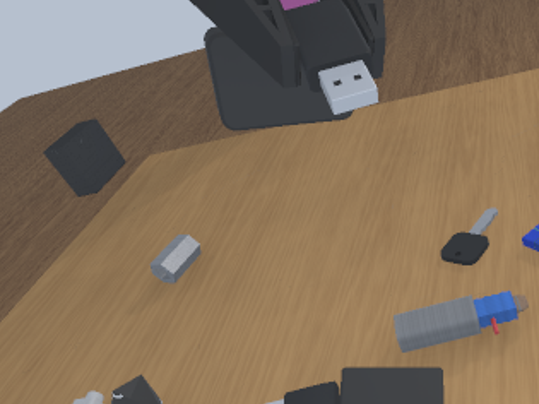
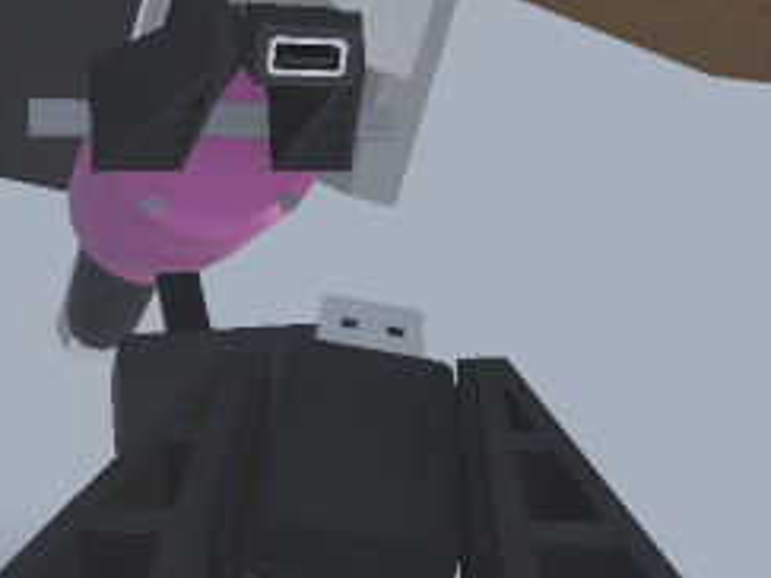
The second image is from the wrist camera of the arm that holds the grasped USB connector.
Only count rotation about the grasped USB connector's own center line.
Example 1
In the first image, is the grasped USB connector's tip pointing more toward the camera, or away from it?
toward
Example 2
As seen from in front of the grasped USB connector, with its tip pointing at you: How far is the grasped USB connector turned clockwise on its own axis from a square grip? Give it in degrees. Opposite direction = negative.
-11
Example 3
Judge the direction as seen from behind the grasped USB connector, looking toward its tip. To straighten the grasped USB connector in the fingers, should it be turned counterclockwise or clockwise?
counterclockwise
